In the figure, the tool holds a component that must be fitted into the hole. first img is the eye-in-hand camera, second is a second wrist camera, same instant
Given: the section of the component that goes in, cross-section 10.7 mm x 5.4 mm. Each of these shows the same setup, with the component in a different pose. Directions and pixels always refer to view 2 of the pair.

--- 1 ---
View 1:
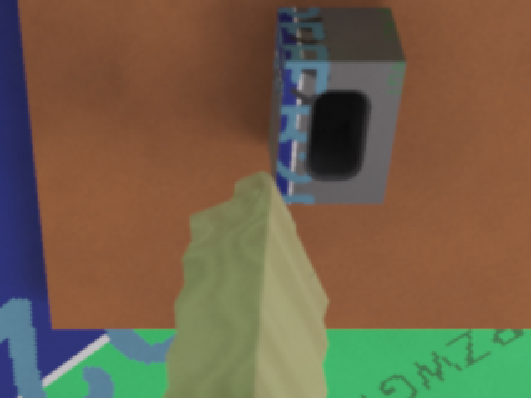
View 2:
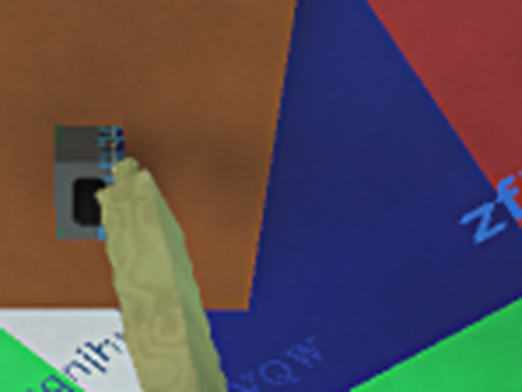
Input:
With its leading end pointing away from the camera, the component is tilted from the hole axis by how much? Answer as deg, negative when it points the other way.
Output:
-2
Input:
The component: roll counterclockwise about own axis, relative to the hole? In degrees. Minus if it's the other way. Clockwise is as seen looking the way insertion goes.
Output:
+27

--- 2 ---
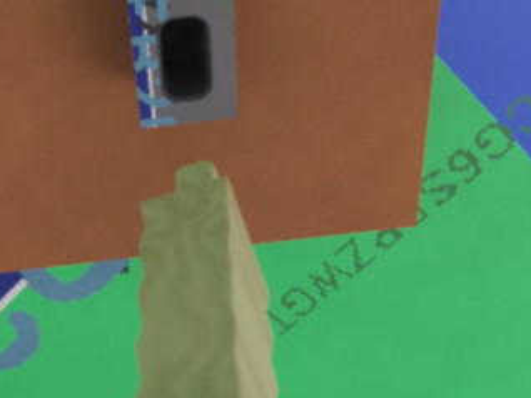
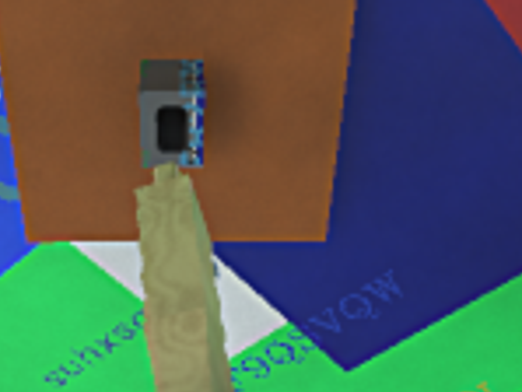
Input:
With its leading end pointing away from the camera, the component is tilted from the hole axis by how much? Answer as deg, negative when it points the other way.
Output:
0
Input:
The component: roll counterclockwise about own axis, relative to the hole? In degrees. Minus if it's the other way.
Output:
+15

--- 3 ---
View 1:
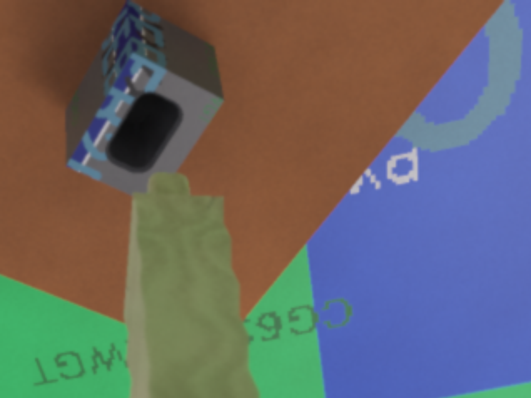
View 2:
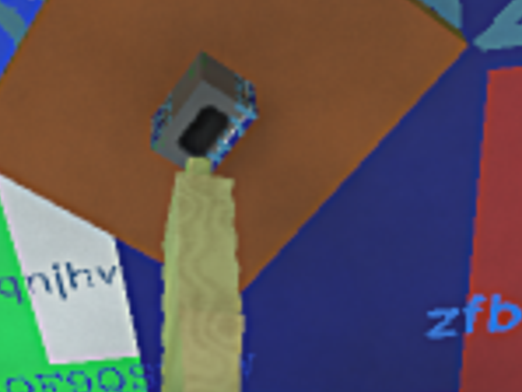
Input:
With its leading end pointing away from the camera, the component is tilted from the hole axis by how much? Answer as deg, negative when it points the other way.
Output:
-4
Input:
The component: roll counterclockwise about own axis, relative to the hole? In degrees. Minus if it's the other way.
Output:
+25

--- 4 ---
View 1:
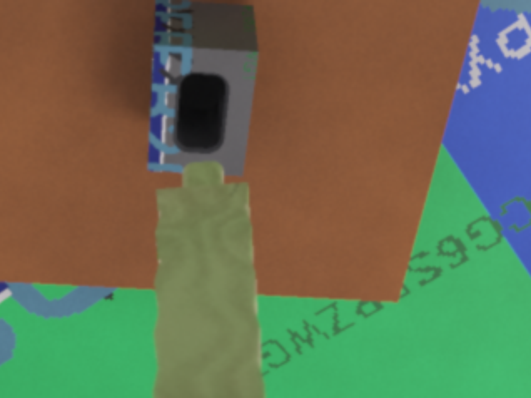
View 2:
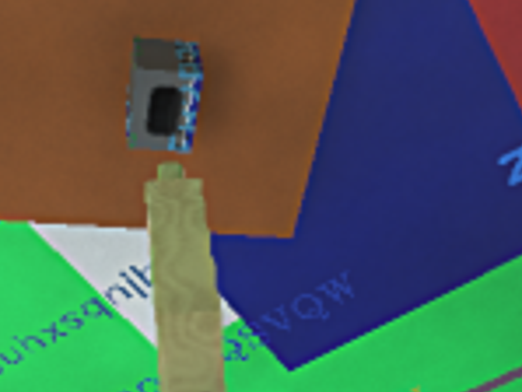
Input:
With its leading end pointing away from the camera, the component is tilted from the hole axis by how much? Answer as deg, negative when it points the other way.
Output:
0
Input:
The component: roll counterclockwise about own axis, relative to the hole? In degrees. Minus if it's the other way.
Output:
+9

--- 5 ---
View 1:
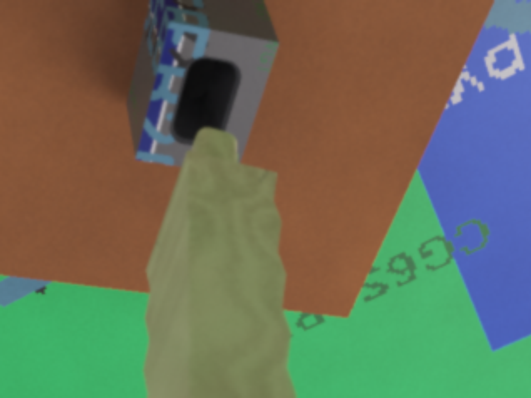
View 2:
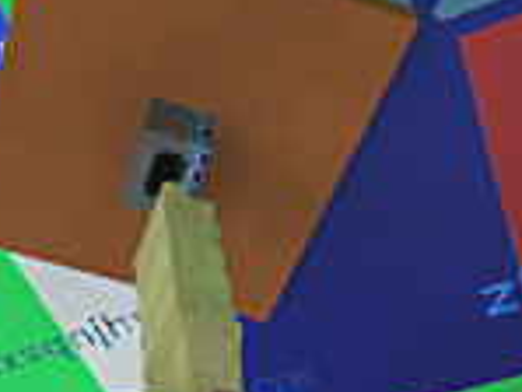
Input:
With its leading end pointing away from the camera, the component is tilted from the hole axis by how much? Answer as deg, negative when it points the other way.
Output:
+3
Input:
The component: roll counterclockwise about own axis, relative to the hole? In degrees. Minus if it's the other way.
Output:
-2

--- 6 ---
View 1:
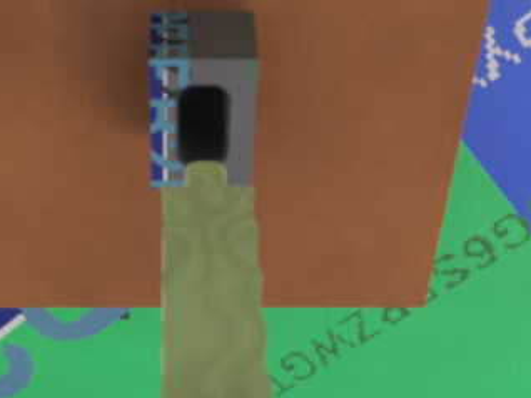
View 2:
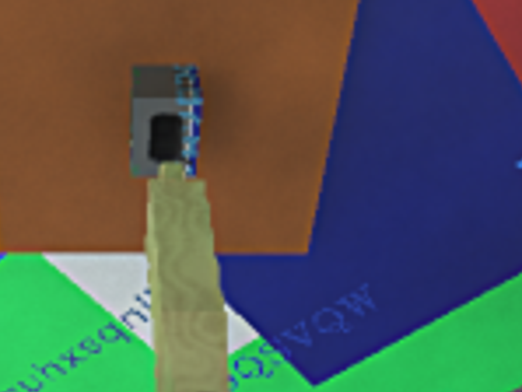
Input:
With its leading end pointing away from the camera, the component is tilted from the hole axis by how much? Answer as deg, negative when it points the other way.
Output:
0
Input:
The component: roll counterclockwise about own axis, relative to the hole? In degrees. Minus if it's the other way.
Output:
0
